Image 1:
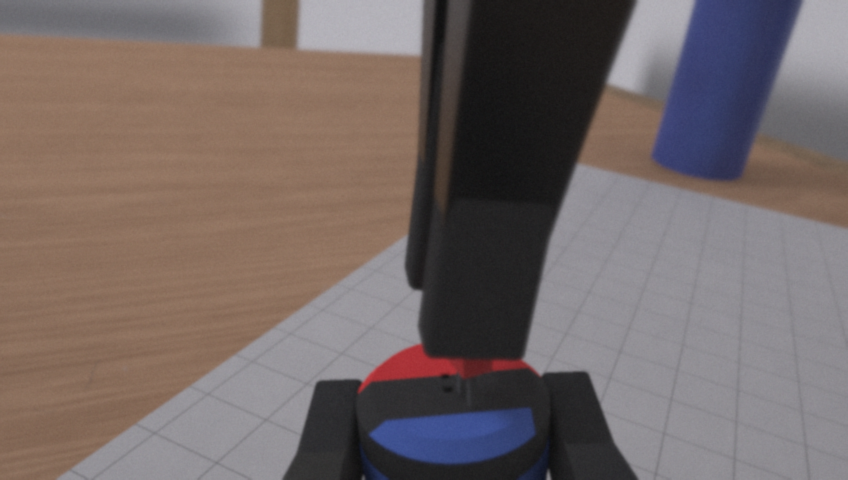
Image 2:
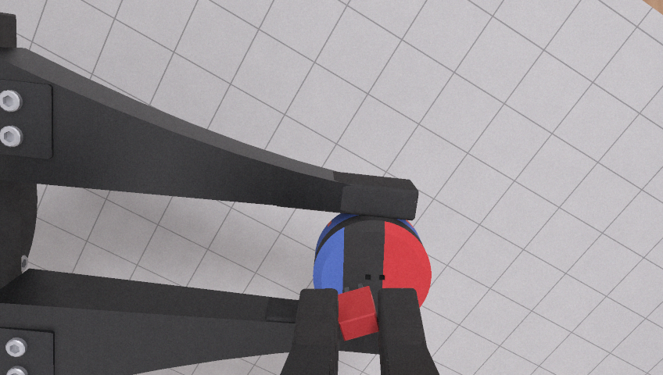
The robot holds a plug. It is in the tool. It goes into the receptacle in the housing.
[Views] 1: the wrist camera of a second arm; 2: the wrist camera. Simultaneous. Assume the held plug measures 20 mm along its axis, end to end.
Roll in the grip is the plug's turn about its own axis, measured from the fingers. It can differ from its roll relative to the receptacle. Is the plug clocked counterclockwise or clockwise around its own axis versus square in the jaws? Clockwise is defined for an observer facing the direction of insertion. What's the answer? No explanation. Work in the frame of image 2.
counterclockwise

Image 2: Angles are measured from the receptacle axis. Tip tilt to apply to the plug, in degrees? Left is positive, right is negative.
-2°

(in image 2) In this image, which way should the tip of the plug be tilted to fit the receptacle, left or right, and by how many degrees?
Right, 2 degrees

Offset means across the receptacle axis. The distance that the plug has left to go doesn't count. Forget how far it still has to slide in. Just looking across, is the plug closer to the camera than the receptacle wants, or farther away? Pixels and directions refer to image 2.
farther away

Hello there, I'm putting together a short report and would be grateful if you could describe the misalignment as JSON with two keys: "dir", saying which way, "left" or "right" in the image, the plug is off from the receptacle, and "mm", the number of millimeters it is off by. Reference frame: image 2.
{"dir": "left", "mm": 5.6}

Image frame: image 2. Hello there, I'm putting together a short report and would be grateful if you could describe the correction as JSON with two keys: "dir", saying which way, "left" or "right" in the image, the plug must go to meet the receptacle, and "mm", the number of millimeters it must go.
{"dir": "right", "mm": 5.6}

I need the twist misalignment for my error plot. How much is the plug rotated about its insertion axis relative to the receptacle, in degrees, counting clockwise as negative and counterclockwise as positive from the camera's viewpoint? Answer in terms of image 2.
18°

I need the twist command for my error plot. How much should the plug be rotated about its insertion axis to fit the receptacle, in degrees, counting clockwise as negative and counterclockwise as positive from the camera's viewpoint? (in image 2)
-18°
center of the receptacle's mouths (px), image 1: (446, 382)
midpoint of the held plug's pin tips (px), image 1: (466, 398)
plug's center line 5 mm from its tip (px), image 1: (466, 369)
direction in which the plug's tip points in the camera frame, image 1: [0.05, 0.92, 0.38]
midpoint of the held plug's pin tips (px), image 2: (353, 287)
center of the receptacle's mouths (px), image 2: (375, 277)
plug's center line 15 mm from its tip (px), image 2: (357, 315)
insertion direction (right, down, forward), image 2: [0.01, -0.23, 0.97]
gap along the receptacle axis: 0.6 mm
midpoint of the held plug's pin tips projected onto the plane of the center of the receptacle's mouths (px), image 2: (353, 286)
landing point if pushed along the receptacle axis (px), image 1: (467, 401)

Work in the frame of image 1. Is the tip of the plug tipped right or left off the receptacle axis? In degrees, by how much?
0°
